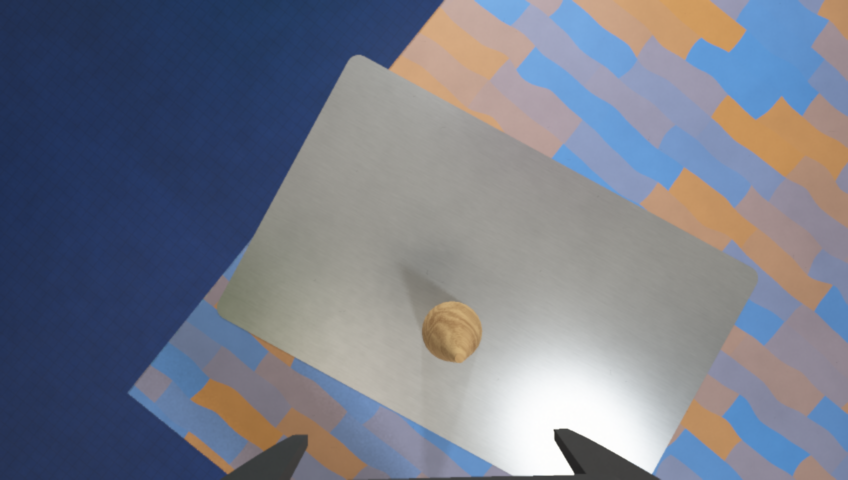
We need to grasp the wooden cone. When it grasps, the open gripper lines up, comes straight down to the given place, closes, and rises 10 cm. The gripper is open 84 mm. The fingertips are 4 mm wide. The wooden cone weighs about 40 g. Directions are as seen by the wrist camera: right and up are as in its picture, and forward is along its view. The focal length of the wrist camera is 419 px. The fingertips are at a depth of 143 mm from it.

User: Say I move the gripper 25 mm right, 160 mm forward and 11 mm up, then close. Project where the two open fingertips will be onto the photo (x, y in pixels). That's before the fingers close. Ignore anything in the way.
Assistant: [403, 318] and [519, 315]

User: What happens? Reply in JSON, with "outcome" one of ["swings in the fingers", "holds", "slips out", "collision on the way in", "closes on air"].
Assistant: {"outcome": "closes on air"}
